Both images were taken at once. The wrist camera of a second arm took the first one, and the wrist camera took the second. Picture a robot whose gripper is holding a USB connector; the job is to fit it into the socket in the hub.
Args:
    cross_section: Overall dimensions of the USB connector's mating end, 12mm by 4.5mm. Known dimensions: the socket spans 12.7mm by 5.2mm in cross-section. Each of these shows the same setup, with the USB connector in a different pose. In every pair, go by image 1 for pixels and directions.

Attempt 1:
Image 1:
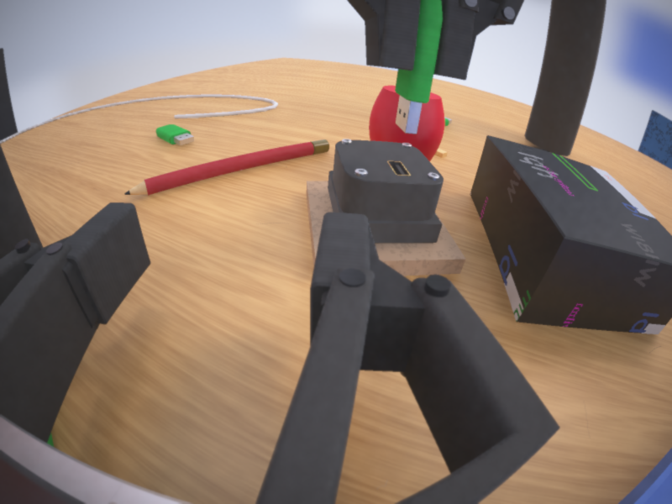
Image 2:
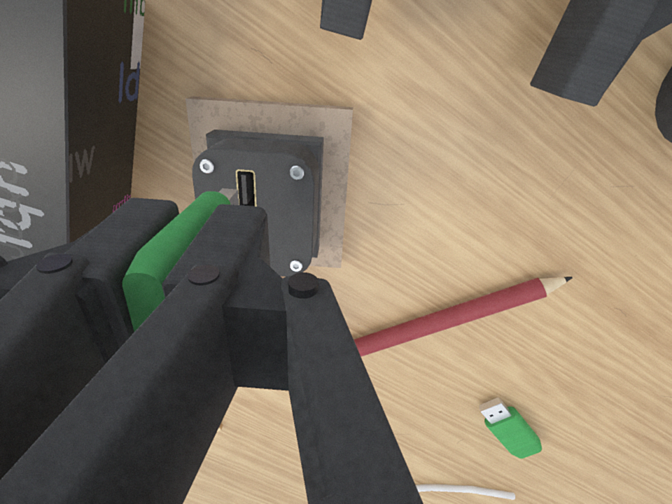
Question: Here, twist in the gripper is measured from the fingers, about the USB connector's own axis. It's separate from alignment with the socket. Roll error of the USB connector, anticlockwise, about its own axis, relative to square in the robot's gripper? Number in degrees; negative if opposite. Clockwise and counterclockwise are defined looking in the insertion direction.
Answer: 0
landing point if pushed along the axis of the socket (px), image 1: (398,168)

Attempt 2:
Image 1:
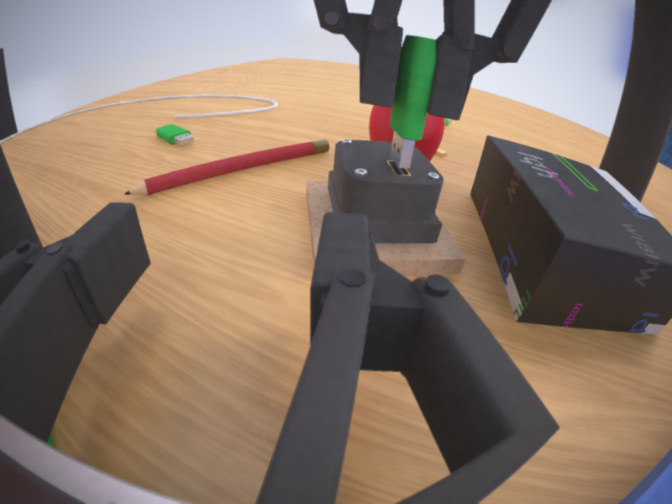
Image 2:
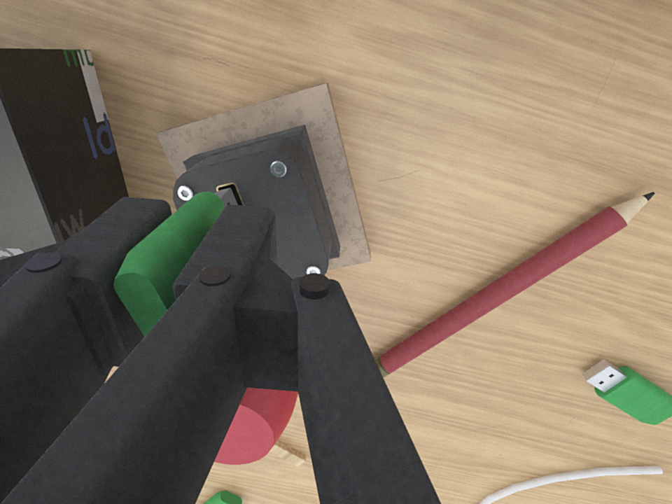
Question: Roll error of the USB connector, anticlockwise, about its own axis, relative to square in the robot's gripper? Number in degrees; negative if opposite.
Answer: 18
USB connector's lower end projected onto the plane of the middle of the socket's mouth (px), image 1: (398,168)

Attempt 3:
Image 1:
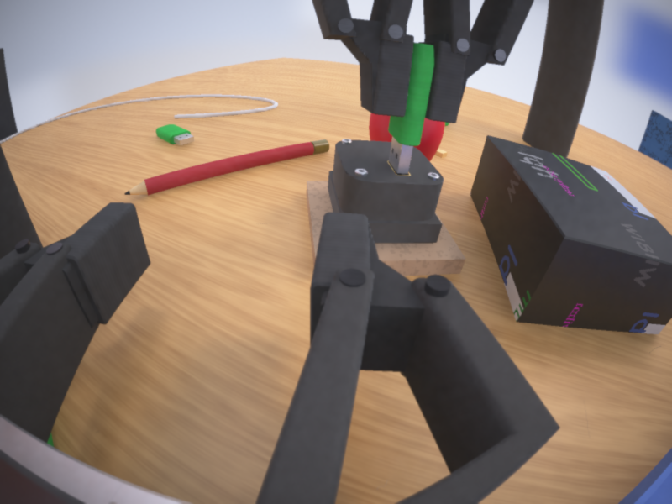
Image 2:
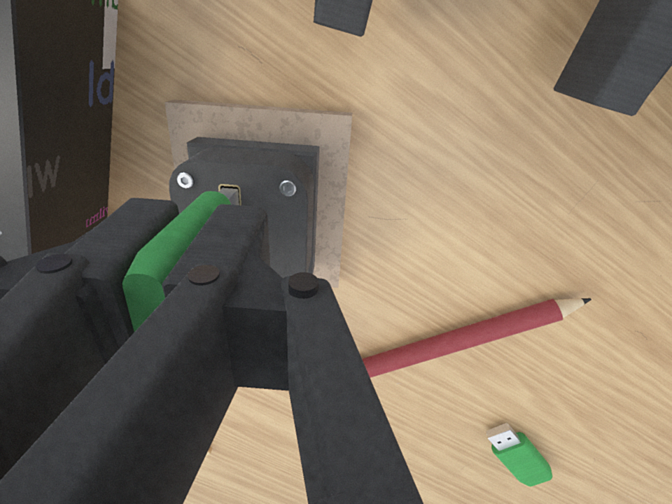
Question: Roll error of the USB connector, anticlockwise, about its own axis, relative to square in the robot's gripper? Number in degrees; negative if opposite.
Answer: 0
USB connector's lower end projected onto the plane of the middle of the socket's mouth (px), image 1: (397,167)

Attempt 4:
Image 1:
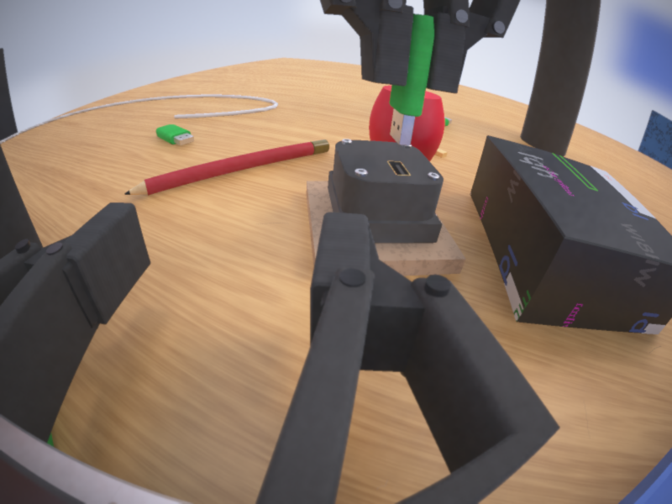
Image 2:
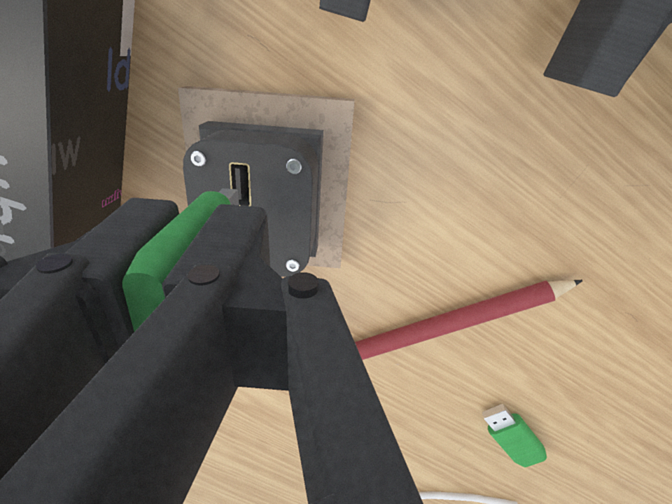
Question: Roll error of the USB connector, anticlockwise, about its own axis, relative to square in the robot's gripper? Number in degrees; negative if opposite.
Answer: 0
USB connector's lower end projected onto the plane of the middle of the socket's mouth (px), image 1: (395,164)

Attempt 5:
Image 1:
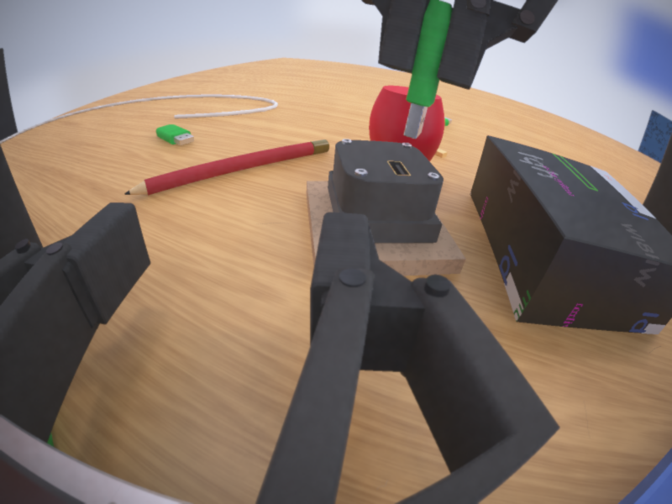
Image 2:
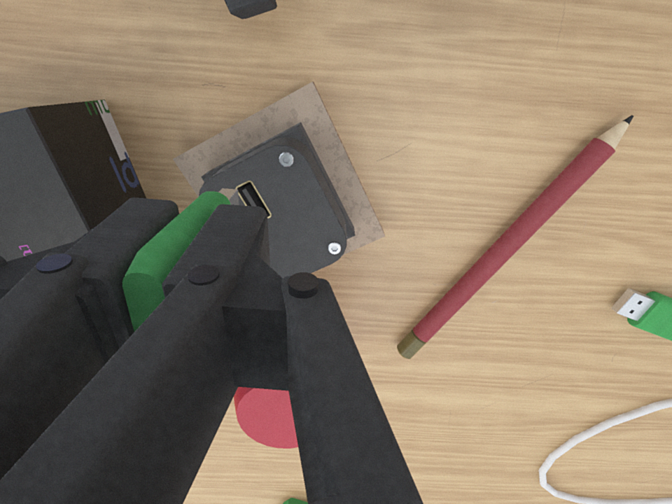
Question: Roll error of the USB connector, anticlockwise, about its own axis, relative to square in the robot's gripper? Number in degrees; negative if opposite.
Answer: 0
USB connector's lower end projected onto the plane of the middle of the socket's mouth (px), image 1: (405,172)
